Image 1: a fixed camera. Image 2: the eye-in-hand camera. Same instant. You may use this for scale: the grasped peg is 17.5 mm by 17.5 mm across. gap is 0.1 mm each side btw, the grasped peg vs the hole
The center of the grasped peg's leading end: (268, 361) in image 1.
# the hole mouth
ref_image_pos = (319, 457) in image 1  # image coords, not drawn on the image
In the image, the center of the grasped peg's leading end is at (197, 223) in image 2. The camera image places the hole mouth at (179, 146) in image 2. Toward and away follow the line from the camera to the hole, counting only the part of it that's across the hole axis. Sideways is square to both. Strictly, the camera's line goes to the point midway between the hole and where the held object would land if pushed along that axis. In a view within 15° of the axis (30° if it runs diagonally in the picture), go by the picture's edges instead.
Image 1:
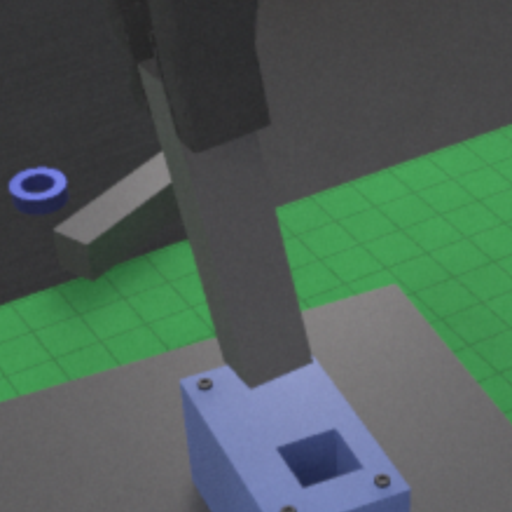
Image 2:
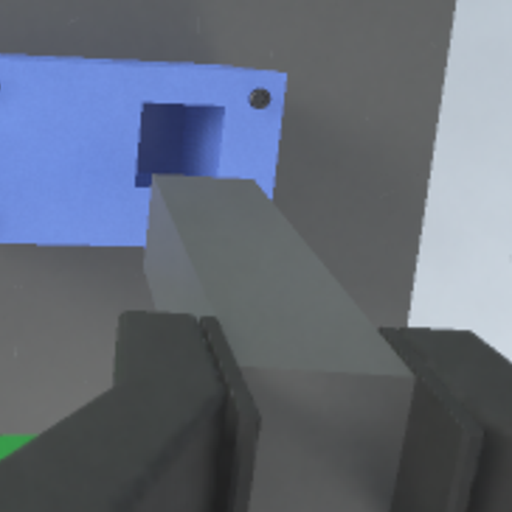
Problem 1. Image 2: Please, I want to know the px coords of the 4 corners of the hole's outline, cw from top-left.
(142, 102), (225, 106), (216, 190), (134, 187)

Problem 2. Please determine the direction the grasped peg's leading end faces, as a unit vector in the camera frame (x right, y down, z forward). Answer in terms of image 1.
[0.18, 0.73, 0.66]

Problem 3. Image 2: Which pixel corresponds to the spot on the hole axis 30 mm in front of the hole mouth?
(236, 168)

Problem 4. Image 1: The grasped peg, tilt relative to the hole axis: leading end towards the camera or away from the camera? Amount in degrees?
7.8° towards

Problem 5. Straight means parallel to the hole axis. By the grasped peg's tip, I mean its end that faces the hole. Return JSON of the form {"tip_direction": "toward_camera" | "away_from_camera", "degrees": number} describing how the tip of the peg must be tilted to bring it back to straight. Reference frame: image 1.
{"tip_direction": "away_from_camera", "degrees": 7.8}

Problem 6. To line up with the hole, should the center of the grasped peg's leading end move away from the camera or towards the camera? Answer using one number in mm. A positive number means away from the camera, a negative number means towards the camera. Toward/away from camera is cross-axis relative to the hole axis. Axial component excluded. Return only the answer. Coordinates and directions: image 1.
-2.2

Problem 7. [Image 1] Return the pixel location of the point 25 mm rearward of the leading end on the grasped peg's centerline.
(244, 272)

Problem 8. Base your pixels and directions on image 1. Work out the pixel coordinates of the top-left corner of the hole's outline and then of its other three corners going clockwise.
(275, 447), (335, 427), (364, 468), (302, 488)

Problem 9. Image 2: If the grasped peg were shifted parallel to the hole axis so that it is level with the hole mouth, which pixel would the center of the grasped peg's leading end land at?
(145, 193)

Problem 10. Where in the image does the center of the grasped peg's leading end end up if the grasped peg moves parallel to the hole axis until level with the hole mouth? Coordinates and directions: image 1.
(274, 454)

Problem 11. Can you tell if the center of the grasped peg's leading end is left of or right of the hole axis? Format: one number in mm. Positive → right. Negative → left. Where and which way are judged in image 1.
-11.8

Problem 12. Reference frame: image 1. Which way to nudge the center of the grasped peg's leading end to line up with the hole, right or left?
Right

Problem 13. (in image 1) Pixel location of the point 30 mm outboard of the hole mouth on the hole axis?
(315, 367)

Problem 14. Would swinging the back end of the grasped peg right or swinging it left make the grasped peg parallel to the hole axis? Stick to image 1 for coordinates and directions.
Right

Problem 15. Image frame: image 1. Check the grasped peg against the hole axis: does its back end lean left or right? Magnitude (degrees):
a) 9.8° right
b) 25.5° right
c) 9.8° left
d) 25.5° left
c

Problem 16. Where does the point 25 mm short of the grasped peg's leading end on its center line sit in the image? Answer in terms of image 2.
(222, 272)
